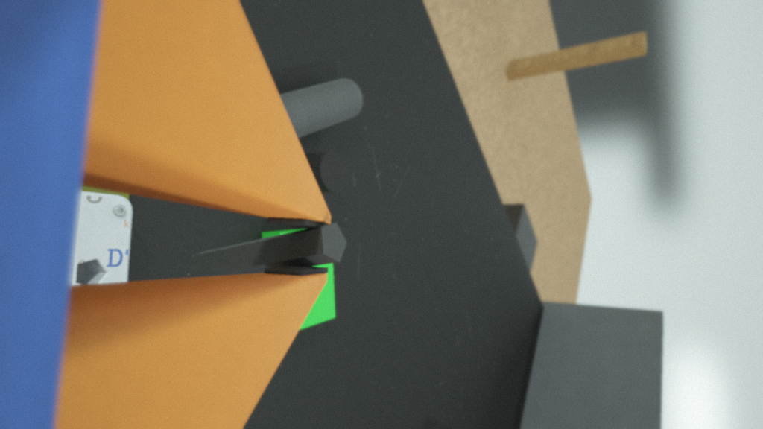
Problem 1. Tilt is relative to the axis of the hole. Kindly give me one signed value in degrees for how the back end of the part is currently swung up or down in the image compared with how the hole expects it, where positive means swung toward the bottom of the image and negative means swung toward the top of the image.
-9°

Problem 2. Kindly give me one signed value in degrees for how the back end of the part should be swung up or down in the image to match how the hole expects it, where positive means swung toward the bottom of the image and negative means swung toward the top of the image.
+9°

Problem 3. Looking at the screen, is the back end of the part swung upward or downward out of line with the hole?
upward

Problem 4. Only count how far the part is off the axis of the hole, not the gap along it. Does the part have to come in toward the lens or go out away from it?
out

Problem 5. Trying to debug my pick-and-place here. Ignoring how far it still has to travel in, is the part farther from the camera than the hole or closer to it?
Closer

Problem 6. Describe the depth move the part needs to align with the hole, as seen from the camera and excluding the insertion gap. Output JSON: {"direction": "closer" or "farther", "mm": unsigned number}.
{"direction": "farther", "mm": 1.5}

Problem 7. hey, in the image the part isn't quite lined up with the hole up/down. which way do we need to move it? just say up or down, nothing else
down

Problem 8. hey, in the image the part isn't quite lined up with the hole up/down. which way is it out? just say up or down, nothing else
up

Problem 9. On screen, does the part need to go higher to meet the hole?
No
